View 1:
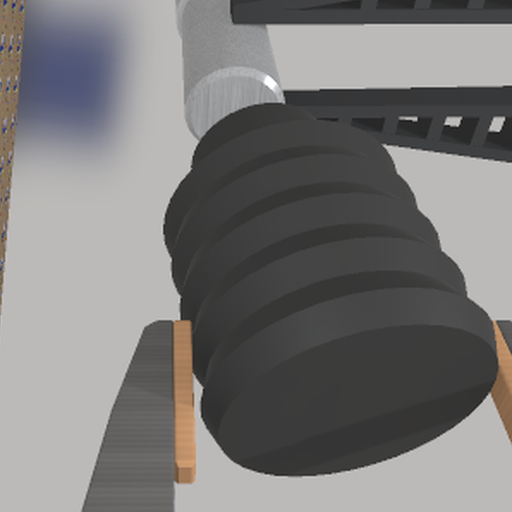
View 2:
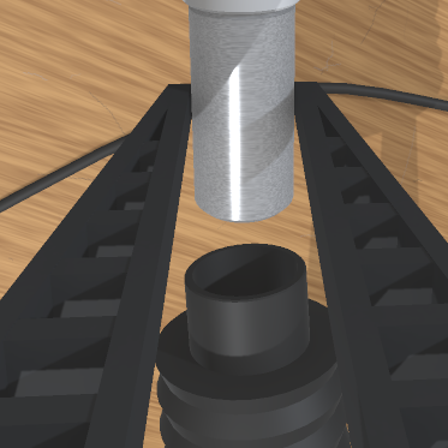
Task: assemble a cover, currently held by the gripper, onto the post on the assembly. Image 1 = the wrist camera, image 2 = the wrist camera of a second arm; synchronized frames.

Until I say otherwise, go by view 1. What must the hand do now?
Tilt the cover's tail end 8 deg left and 5 deg to the near side, pivoting on its leading end. Shift the cover 3.0 mm left and 0.7 mm to the near side. Then push it straight on.

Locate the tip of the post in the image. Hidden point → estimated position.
x=235, y=114

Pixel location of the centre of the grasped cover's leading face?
x=258, y=158

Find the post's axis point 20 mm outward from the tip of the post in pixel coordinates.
x=243, y=178

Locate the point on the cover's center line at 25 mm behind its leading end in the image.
x=298, y=260

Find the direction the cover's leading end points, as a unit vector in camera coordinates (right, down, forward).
[-0.15, -0.69, 0.70]

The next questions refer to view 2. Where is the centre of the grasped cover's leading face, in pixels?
x=245, y=269

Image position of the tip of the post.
x=244, y=199

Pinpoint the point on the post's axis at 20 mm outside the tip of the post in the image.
x=245, y=284

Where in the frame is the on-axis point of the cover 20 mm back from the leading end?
x=251, y=360

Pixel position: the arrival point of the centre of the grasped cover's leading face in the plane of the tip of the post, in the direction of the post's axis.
x=244, y=207

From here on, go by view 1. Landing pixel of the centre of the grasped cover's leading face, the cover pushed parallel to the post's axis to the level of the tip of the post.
x=250, y=115

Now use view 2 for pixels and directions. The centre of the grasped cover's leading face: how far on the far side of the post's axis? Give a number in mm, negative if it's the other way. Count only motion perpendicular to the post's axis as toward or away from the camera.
-3.1

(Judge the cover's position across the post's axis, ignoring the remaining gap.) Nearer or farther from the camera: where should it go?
farther
